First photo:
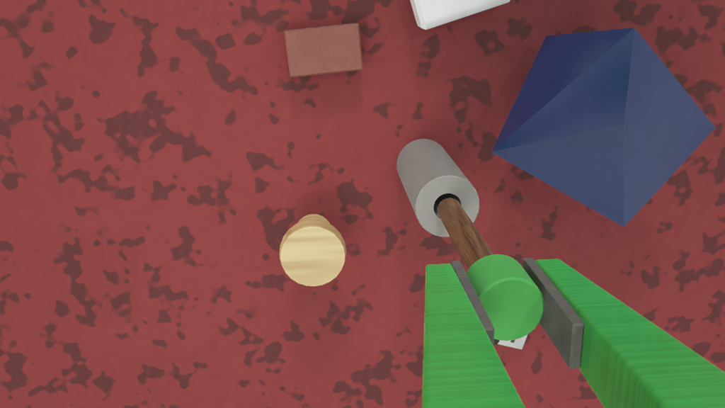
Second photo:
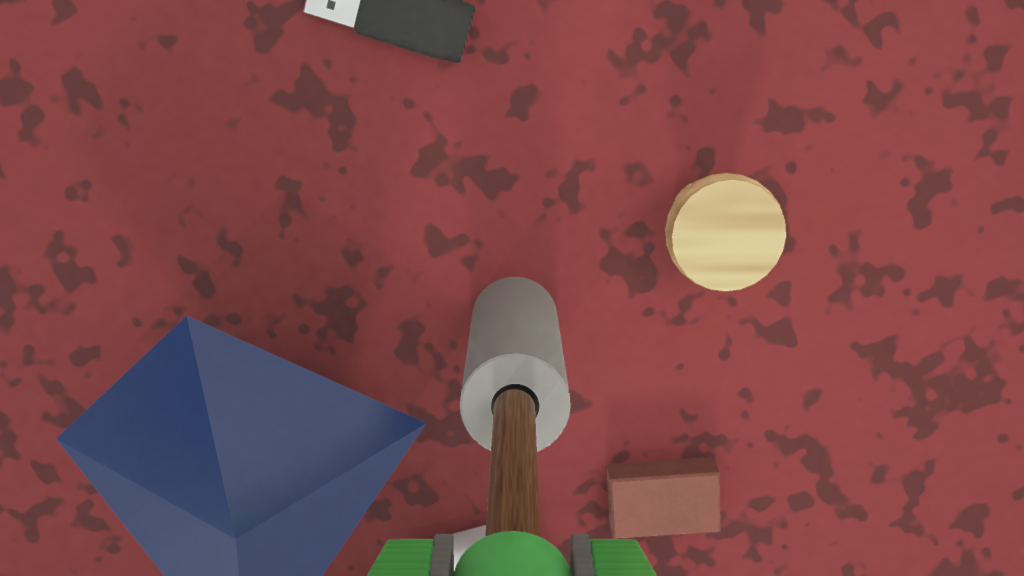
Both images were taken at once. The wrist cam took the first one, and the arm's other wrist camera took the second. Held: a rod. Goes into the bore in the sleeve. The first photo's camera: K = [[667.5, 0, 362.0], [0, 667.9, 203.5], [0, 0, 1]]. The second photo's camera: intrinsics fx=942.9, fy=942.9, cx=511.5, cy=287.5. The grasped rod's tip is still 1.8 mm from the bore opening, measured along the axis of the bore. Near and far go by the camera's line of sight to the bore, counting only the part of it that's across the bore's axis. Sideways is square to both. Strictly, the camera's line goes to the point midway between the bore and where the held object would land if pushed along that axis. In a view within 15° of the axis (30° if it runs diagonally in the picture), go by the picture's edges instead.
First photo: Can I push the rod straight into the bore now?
Yes. It's lined up and straight, so guide it straight in.
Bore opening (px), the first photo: (447, 206)
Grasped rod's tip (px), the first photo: (449, 209)
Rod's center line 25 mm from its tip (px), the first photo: (465, 235)
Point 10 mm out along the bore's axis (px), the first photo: (453, 216)
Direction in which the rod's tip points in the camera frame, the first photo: [-0.06, -0.30, 0.95]
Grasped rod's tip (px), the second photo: (514, 408)
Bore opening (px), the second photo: (515, 406)
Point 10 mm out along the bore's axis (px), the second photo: (515, 427)
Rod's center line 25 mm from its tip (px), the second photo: (513, 467)
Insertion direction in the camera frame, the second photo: [0.00, -0.27, 0.96]
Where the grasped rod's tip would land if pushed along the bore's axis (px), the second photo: (514, 404)
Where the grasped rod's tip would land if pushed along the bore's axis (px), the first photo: (448, 207)
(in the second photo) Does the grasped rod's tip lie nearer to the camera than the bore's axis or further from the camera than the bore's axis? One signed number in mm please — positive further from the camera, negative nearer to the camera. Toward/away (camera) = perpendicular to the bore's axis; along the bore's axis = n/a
0
